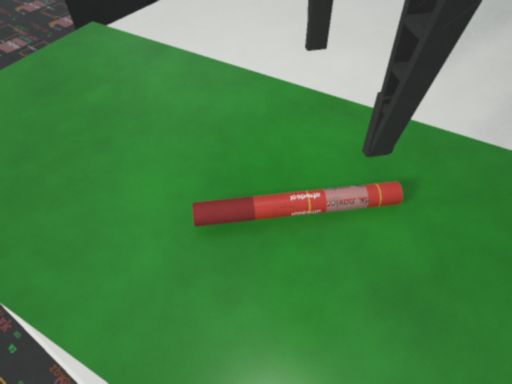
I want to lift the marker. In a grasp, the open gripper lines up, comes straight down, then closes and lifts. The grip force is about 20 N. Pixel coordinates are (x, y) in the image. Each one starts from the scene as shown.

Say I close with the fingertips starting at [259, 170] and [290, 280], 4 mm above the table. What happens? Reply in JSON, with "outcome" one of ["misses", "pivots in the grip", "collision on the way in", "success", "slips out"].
{"outcome": "success"}

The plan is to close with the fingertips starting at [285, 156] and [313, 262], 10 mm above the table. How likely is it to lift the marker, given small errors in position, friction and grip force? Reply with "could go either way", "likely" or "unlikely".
could go either way

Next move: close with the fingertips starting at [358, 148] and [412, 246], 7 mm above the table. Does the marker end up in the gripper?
Yes.
